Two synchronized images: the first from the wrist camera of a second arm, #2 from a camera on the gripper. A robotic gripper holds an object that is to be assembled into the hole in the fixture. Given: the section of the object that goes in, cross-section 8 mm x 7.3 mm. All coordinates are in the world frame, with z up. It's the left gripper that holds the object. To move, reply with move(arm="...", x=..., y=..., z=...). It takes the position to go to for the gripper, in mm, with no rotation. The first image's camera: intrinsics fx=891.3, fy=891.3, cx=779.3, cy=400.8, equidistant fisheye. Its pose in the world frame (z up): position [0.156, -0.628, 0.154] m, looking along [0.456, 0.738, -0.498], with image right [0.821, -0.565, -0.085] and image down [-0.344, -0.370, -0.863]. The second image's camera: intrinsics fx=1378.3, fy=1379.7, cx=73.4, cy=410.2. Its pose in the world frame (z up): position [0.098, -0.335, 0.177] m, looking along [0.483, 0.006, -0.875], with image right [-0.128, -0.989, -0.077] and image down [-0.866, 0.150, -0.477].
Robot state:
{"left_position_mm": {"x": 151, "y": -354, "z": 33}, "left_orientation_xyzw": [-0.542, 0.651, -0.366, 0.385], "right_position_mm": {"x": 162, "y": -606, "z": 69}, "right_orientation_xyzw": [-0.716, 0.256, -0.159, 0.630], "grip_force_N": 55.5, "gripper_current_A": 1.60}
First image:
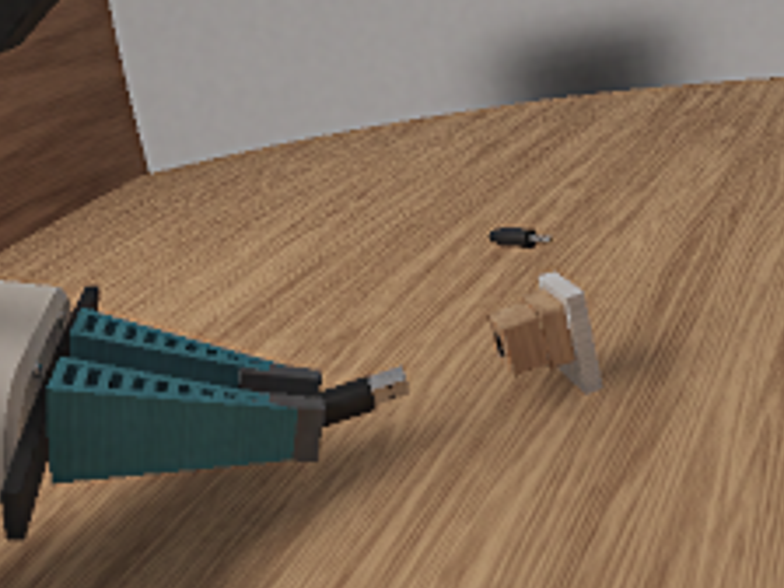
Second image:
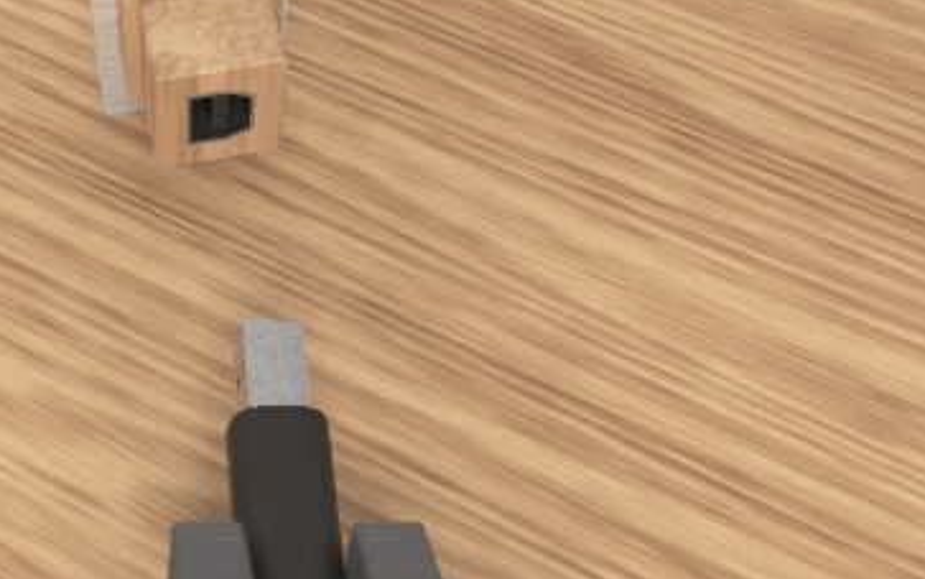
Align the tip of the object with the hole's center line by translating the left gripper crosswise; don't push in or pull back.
move(arm="left", x=151, y=-354, z=34)
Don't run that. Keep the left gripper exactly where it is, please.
move(arm="left", x=151, y=-354, z=33)
